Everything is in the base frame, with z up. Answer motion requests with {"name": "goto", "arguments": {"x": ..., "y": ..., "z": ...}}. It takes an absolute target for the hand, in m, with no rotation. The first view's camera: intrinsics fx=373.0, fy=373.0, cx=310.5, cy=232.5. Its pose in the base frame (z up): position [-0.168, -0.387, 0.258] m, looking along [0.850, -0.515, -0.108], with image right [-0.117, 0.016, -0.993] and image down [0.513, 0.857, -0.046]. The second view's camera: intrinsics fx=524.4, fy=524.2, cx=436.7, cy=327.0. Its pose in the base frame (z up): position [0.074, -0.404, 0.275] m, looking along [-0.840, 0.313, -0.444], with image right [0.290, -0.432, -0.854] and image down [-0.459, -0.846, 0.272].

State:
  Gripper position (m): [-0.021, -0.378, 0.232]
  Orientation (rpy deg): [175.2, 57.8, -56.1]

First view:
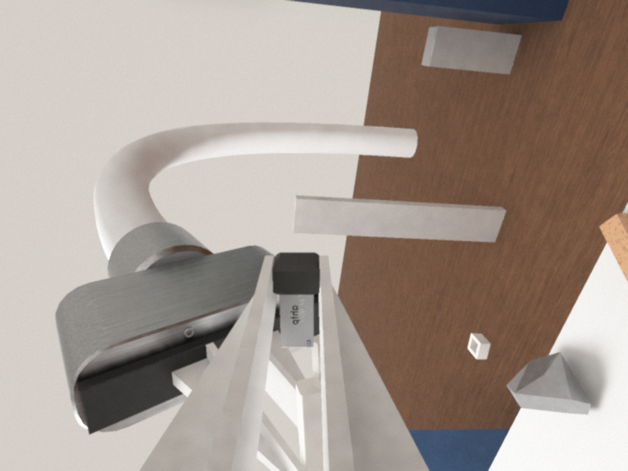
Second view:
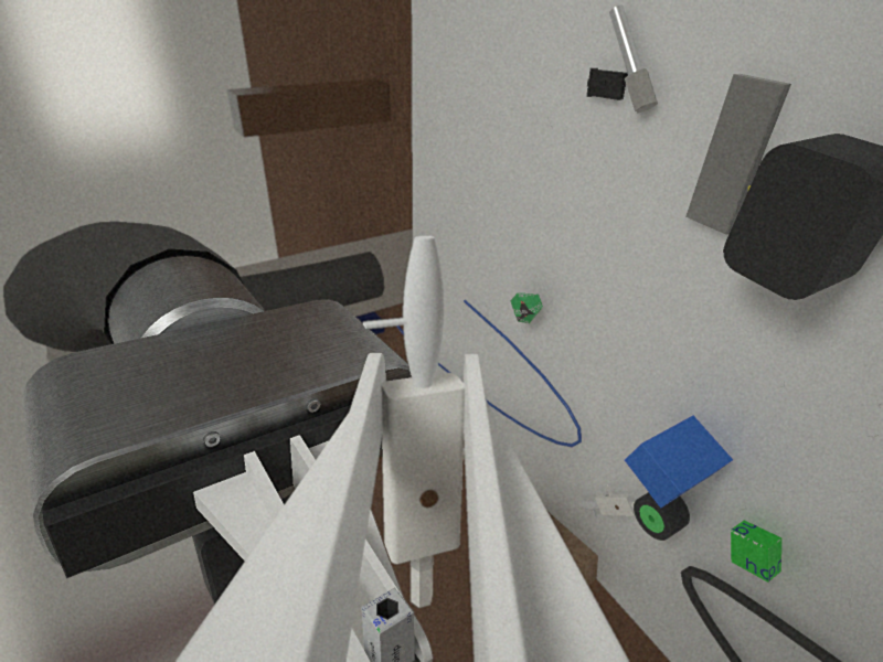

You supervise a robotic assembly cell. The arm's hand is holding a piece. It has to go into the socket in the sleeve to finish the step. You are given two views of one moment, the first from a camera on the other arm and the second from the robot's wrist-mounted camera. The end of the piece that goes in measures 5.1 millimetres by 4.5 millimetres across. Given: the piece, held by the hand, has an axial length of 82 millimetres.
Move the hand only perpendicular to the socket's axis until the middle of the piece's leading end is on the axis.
{"name": "goto", "arguments": {"x": -0.023, "y": -0.375, "z": 0.239}}
